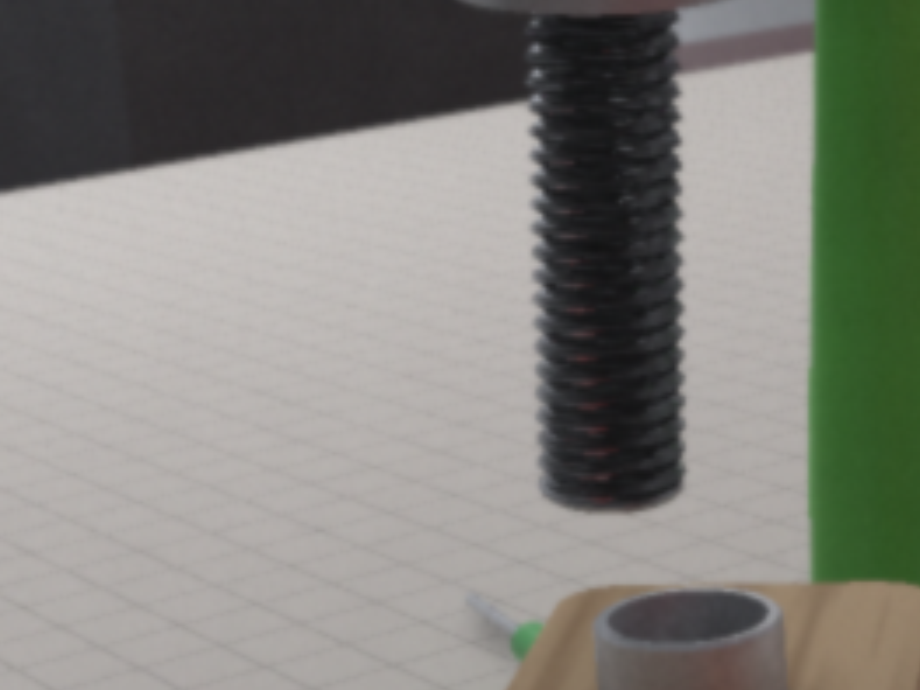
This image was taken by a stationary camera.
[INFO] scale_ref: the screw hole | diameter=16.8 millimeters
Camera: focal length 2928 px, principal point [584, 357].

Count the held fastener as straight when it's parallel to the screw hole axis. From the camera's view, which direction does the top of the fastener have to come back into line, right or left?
Left

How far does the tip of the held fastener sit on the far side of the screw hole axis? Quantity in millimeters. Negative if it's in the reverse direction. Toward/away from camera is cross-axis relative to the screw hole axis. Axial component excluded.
9.6

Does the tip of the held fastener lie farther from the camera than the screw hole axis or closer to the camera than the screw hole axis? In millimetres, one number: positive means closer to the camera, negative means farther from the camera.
-9.6

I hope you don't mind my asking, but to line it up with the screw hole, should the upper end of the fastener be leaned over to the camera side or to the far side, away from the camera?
Far side

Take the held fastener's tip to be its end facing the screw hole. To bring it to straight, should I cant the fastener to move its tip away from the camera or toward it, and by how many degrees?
Tip toward the camera, 4°

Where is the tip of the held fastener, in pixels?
[612, 489]

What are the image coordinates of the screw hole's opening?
[687, 615]

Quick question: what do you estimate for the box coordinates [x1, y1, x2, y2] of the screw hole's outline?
[607, 590, 768, 642]

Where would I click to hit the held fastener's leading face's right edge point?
[680, 487]

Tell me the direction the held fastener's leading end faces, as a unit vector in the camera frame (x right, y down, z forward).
[0.02, 0.95, 0.31]

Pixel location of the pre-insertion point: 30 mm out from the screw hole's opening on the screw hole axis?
[668, 334]

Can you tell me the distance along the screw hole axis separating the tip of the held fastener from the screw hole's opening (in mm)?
11.4

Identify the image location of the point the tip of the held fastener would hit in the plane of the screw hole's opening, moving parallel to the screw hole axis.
[619, 591]
